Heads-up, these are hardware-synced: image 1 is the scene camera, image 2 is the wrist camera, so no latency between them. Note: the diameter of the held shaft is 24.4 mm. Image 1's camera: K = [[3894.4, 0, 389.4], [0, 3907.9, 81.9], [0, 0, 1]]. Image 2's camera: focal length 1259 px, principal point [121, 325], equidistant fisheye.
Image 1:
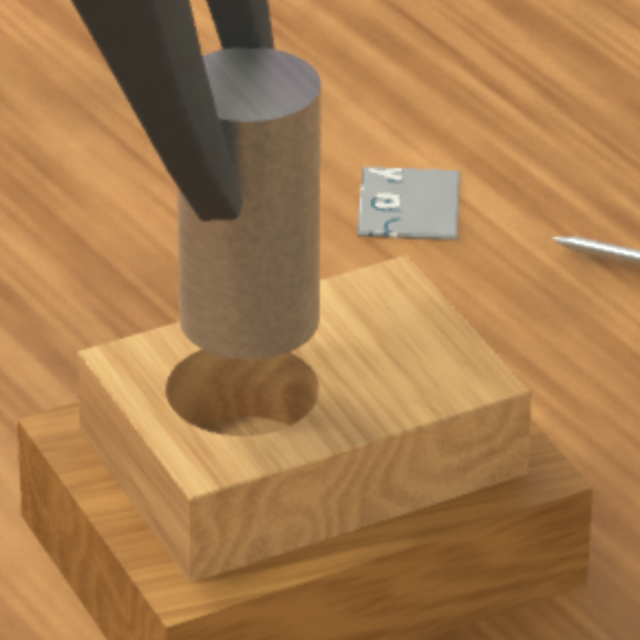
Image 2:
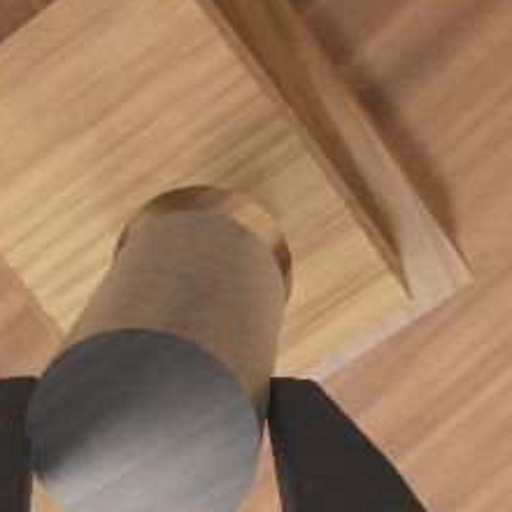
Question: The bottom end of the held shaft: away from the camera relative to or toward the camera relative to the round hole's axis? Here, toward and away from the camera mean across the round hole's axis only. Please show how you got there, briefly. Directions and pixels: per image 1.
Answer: Image 1: tip at [249, 319], round hole at [242, 388]
Image 2: tip at [196, 297], round hole at [202, 274]
Let g be the gap along the axis, d the offset away from image 1's camera, and s the offset to the right in image 1
s ≈ 1.2 mm
In image 1 it looks 12.0 mm out along the axis: 0.79 g + 0.61 d = 12.0
In image 2 it looks 0.1 mm across the axis (right is positive): -0.91 d - 0.41 s = 0.1
Solving: g = 15.7 mm, d = -0.7 mm
So: Toward
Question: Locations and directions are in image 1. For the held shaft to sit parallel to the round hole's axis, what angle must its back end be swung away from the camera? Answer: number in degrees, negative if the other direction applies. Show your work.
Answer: If it were straight, the held shaft would be seen about 53° from end-on
It's seen about 56° from end-on
Its back end leans 56 - 53 = 3° away from the camera, so its tip points toward the camera
So: -3
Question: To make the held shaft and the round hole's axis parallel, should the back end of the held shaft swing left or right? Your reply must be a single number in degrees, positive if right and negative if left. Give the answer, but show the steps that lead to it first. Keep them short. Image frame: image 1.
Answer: Tip at [249, 319]
30 mm back along its center line: [248, 172]
If it were straight, that would be at [249, 176]
The difference has a component of 0.8 px left
At about 5.89 px/mm, that's 0.8 / 5.89 = 0.1 mm
Its back end leans asin(0.1 / 30) = 0° that way
So: 0
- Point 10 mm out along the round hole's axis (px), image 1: [242, 342]
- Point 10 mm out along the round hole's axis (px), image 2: [196, 294]
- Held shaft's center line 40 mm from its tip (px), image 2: [152, 412]
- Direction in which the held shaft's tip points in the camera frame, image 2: [0.18, -0.33, 0.93]
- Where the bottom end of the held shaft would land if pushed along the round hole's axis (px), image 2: [204, 265]
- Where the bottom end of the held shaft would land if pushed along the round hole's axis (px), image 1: [249, 390]
